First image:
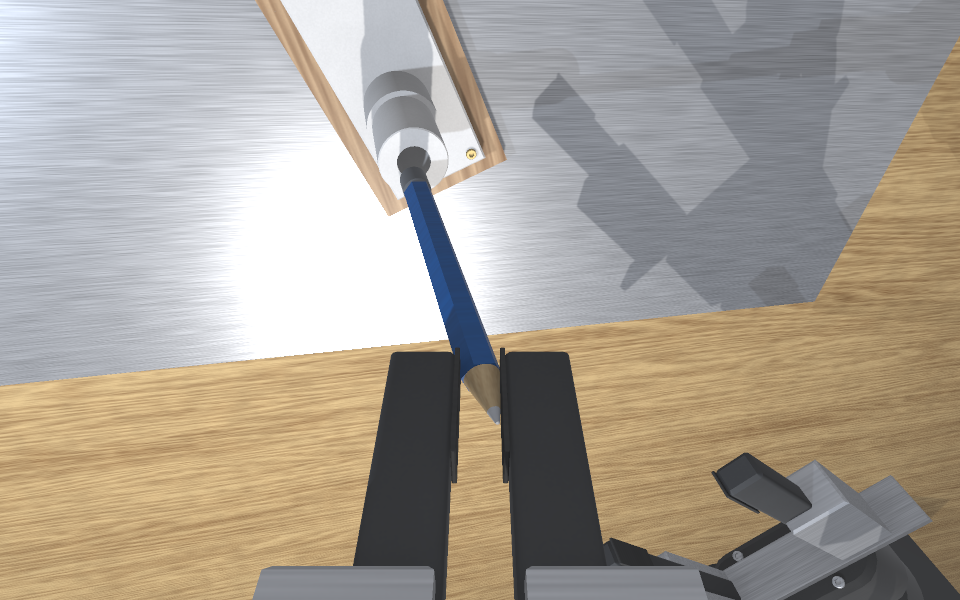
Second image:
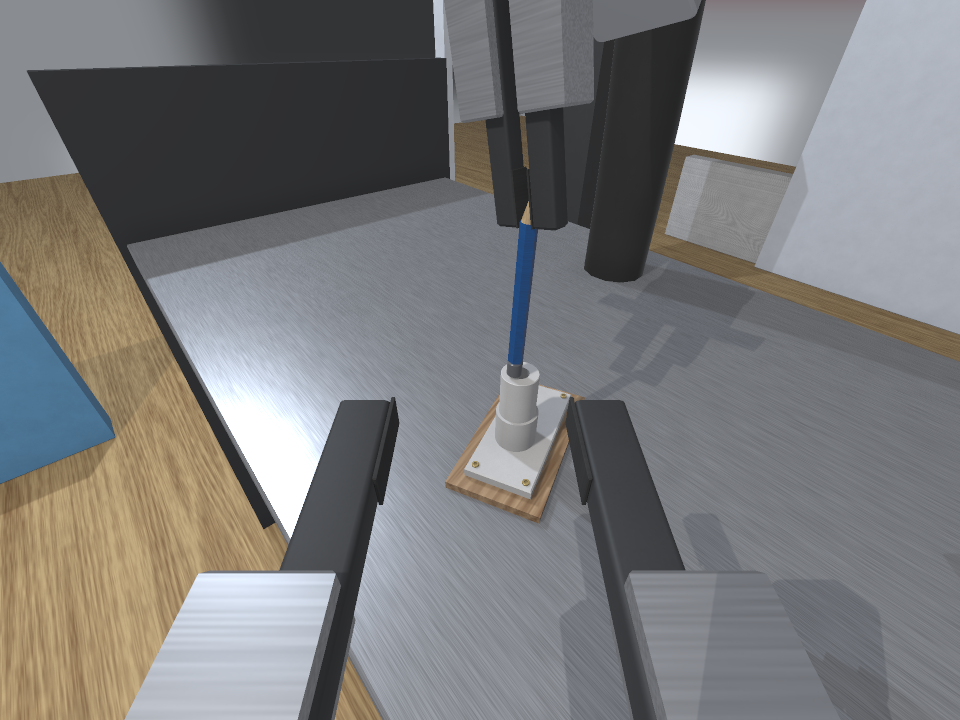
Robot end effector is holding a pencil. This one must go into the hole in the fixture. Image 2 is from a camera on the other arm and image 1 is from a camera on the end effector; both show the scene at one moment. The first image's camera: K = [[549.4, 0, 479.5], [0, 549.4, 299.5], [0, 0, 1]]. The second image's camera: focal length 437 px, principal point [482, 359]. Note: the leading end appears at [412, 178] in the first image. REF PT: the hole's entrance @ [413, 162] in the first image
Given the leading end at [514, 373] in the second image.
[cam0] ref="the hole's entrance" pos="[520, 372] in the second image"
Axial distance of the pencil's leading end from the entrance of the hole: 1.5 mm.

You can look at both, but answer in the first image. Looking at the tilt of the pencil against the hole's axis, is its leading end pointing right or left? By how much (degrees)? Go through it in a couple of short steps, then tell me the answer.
Leading end at [412, 178]
50 mm back along its center line: [440, 258]
If it were straight, that would be at [434, 257]
The difference has a component of 5.9 px right
At about 3.62 px/mm, that's 5.9 / 3.62 = 1.6 mm
Its back end leans asin(1.6 / 50) = 2° that way, so its leading end points left
=> left, 2°
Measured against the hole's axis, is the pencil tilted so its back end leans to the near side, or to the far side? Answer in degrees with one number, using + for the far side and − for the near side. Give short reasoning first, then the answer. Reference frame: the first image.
If it were straight, the pencil would be seen about 26° from end-on
It's seen about 27° from end-on
Its back end leans 27 - 26 = 1° to the far side, so its leading end points to the near side
=> 1
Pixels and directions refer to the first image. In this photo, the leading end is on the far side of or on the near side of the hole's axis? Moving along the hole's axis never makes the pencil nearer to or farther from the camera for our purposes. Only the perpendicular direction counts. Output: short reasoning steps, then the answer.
The first image: leading end at [412, 178], hole at [413, 162]
The second image: leading end at [514, 373], hole at [520, 372]
Let g be the gap along the axis, d the offset away from the first image's camera, and s the offset to the right in the first image
s ≈ -1.8 mm
In the first image it looks 4.9 mm out along the axis: 0.42 g + 0.91 d + 0.01 s = 4.9
In the second image it looks -0.9 mm out along the axis: 0.78 g - 0.55 d - 0.3 s = -0.9
Solving: g = 1.5 mm, d = 4.7 mm
=> far side
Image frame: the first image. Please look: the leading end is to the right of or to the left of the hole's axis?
left
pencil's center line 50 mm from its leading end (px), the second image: [521, 304]
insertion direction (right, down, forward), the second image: [-0.01, 0.80, 0.60]
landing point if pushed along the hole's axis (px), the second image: [513, 375]
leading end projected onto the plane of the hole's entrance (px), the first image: [412, 176]
